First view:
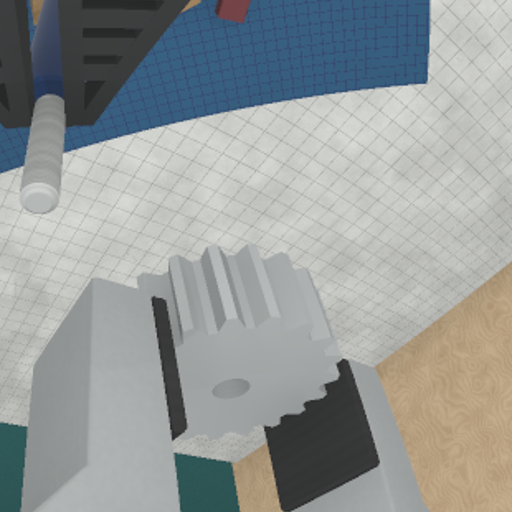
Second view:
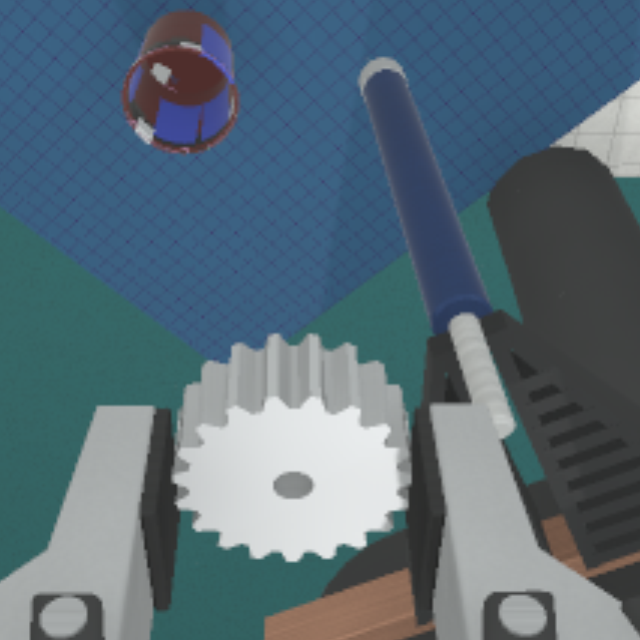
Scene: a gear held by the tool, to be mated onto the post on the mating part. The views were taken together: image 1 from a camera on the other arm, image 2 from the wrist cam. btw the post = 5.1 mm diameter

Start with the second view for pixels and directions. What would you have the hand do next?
Swing the gear's back end 4° to the right, pivoting on its leading end. Move the gear 28.6 mm to the right and 13.4 mm further from the camera. Then slide it straight on.
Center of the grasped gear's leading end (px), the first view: x=215, y=320
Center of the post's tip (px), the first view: x=38, y=203
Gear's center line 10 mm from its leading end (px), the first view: x=228, y=376
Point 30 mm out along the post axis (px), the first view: x=18, y=413
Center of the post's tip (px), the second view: x=499, y=431
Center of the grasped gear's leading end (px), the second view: x=292, y=421
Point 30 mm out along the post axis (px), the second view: x=556, y=602
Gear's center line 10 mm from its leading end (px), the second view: x=293, y=474
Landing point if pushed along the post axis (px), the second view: x=291, y=408
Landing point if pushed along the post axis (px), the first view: x=213, y=307
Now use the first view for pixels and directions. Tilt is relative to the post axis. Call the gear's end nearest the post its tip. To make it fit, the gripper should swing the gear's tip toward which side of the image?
Right
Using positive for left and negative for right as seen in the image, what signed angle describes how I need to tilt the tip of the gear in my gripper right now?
-3°
